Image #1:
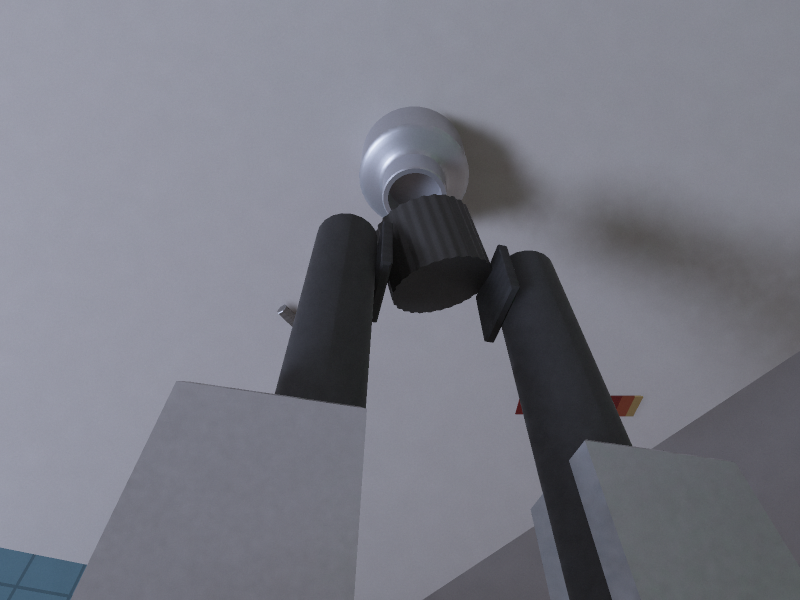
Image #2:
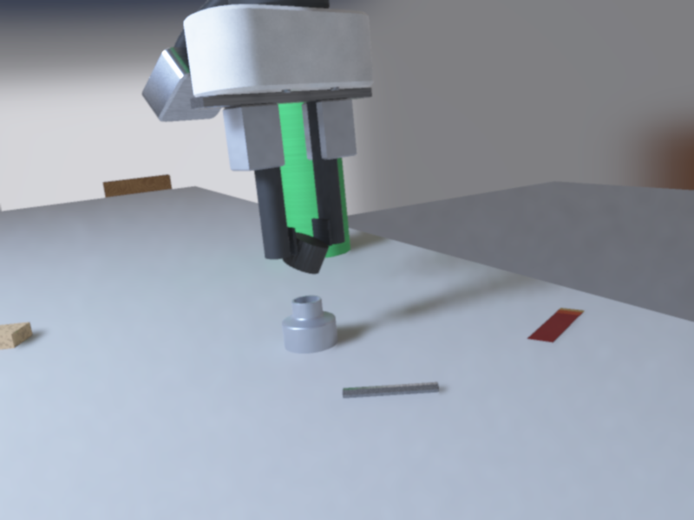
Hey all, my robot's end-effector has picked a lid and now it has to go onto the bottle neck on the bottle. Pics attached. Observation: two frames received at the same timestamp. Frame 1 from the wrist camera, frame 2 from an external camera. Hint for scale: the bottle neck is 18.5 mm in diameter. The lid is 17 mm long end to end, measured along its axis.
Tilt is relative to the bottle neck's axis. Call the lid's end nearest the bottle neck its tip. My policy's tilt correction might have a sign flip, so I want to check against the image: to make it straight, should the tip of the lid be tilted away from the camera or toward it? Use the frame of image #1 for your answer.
The tip should be tilted away from the camera.

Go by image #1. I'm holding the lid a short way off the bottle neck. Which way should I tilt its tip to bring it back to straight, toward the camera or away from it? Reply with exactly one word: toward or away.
away

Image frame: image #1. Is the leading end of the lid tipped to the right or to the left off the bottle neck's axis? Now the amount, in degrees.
13° left

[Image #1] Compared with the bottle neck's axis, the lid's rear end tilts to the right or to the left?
Right

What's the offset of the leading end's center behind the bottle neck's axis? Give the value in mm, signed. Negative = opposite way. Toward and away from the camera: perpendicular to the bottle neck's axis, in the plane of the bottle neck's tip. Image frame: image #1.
-2
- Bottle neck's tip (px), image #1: (415, 198)
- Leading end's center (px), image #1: (422, 228)
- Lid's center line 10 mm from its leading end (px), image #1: (433, 261)
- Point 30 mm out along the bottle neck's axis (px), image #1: (418, 258)
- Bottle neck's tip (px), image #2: (306, 299)
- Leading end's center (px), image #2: (300, 265)
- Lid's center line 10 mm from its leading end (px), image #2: (306, 250)
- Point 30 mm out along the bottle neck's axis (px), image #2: (301, 251)
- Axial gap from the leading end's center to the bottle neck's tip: 21 mm
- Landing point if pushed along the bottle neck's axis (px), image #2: (304, 298)
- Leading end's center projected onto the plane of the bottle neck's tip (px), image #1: (419, 190)

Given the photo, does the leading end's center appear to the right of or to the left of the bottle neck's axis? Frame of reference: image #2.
Left

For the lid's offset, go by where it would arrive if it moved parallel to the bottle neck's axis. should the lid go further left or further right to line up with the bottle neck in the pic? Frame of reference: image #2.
further right

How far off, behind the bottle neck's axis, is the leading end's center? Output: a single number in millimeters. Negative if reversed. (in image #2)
3

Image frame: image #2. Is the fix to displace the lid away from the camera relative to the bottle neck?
No

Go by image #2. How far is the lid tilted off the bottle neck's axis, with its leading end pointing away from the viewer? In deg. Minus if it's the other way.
4

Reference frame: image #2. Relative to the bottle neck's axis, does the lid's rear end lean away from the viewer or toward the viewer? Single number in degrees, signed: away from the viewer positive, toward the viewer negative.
-4
